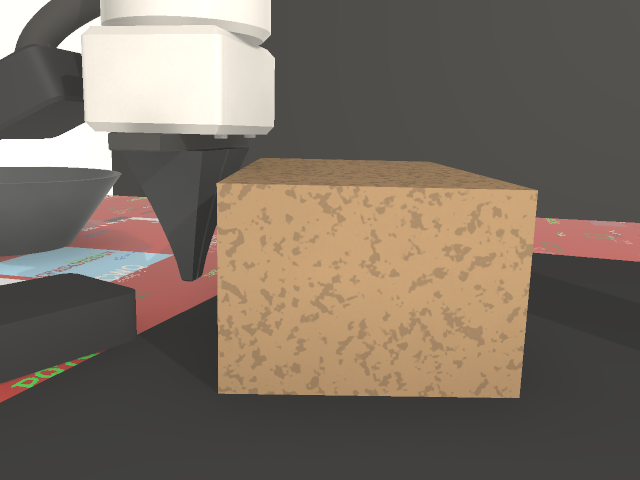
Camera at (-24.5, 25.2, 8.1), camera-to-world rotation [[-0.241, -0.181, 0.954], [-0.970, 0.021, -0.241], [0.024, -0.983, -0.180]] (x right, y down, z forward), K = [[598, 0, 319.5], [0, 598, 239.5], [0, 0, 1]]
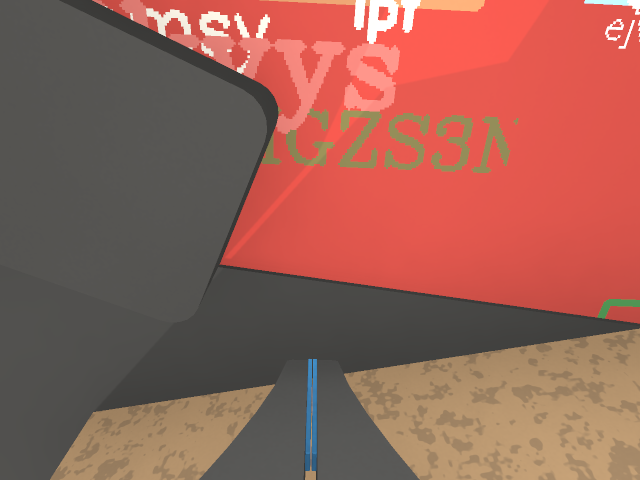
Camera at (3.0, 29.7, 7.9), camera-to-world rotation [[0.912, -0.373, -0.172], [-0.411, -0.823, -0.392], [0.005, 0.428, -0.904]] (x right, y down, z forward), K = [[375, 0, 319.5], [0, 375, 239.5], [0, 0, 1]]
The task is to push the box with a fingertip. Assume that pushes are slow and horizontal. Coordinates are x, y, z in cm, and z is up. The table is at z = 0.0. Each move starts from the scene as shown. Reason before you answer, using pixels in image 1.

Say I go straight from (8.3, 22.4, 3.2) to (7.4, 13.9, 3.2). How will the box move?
Center of mass: (354, 244)
Path: (222, 217) to (374, 218)
Looking along the push, its line passes 8.0 cm left of the center of mass.
Pushing on the left turns it clockwise.
Answer: It slides, and turns clockwise by about 35° (seen from above).

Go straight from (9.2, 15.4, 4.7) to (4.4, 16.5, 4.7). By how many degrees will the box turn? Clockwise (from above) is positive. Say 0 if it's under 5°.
Center of mass: (354, 244)
Path: (341, 190) to (346, 199)
Looking along the push, its line passes 0.1 cm right of the center of mass.
That leaves almost no lever to turn it.
Answer: 0

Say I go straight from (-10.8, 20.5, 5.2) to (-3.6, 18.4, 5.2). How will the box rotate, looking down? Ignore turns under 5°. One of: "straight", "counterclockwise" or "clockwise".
Center of mass: (354, 244)
Path: (367, 251) to (358, 211)
The line of the push goes through the center of mass.
That leaves almost no lever to turn it.
Answer: straight
